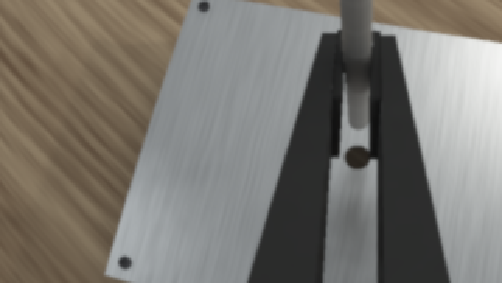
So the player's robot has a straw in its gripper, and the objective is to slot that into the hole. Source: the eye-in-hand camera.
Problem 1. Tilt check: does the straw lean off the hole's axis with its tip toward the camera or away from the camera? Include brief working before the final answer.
If it were straight, the straw would be seen about 21° from end-on
It's seen about 16° from end-on
Its tail end leans 21 - 16 = 5° toward the camera, so its tip points away from the camera
Answer: away
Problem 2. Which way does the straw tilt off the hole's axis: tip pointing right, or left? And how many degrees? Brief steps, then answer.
Tip at (358, 119)
50 mm back along its center line: (357, 53)
If it were straight, that would be at (362, 35)
The difference has a component of 4.5 px left
At about 4.77 px/mm, that's 4.5 / 4.77 = 0.9 mm
Its tail end leans asin(0.9 / 50) = 1° that way, so its tip points right
Answer: 1° right
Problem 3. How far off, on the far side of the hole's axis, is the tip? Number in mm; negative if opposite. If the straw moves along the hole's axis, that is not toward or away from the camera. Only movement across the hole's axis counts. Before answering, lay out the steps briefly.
Tip at (358, 119), hole at (357, 157)
Gap along the axis ≈ 26.9 mm
Pushed straight in, it lands at (357, 149)
Its miss has a component of 7.6 px away from the camera
Scale that way ≈ 3.01 px/mm
Offset = 7.6 / 3.01 = 2.5 mm
Answer: 2.5
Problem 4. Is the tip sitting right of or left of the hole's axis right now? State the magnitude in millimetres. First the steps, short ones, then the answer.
Tip at (358, 119), hole at (357, 157)
Gap along the axis ≈ 26.9 mm
Pushed straight in, it lands at (357, 149)
Its miss has a component of 0.7 px left
Scale that way ≈ 3.2 px/mm
Offset = 0.7 / 3.2 = 0.2 mm
Answer: 0.2 mm left
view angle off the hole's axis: 17°
